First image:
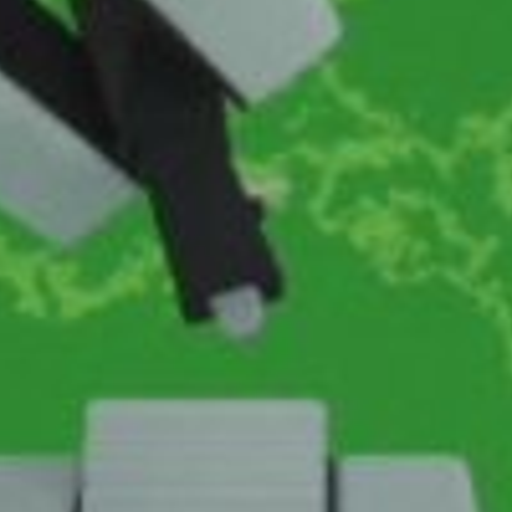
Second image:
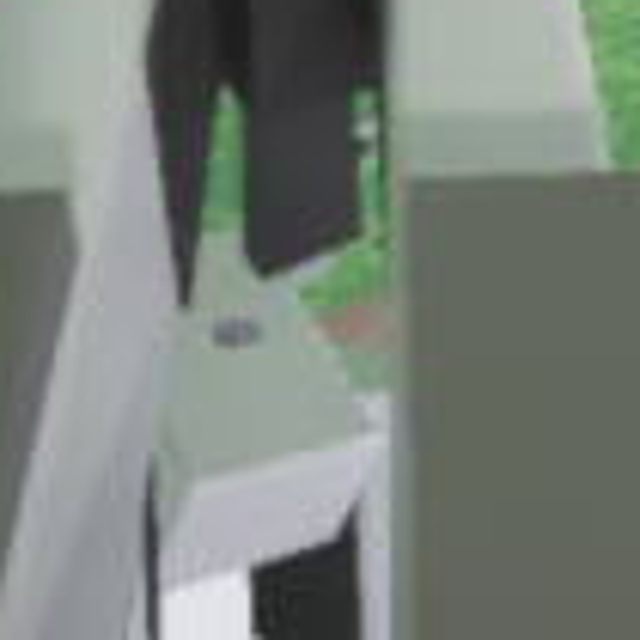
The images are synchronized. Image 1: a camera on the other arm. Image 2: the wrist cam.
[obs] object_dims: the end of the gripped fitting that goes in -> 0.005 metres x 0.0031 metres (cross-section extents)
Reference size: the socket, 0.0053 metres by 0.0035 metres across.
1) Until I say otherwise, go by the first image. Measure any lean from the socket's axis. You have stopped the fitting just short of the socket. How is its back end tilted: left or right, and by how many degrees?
Left, 18°

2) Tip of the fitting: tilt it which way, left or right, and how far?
18° to the left

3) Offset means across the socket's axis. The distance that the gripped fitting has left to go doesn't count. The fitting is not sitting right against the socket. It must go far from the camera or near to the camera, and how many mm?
Far from the camera, by 4 mm.

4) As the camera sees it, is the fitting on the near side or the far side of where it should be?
the near side

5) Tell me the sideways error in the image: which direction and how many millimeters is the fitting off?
Right, 2 mm

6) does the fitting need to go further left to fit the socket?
yes

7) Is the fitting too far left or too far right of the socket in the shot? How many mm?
Right, 2 mm

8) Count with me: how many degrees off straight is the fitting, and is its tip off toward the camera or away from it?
5 degrees, toward the camera.

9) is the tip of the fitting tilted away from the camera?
no

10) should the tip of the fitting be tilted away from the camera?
yes
